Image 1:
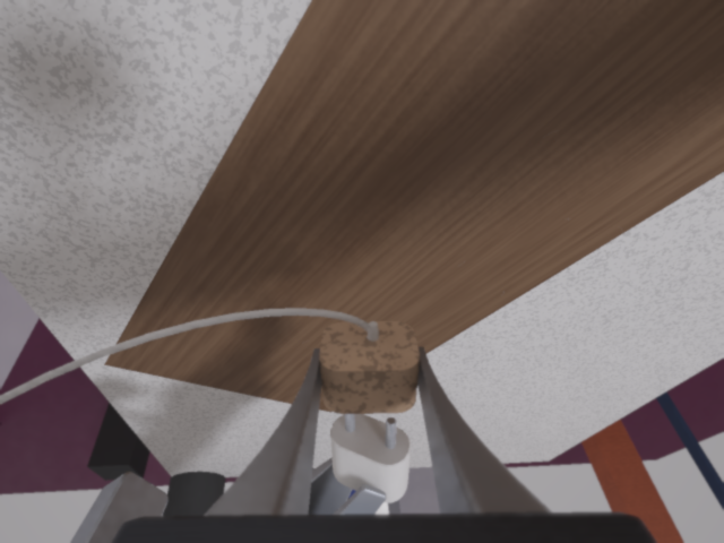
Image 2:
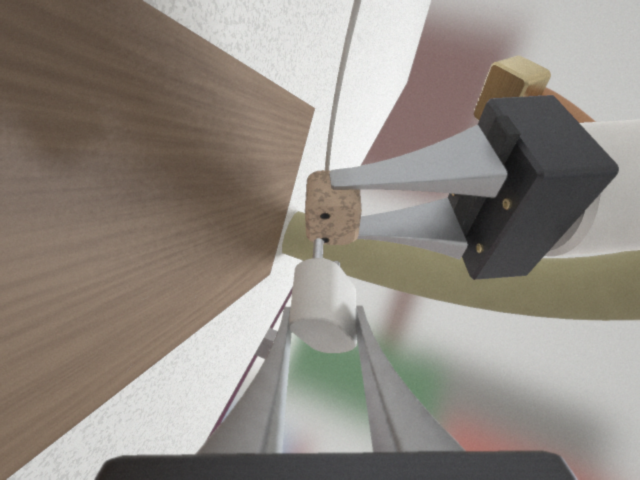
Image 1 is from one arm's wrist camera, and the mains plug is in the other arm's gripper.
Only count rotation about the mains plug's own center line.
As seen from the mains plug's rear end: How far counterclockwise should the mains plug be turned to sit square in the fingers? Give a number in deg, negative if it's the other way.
-26

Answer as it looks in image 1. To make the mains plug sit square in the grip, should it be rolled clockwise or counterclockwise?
counterclockwise

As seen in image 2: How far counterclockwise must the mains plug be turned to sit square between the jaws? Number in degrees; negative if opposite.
-26

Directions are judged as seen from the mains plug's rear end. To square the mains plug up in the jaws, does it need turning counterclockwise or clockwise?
clockwise
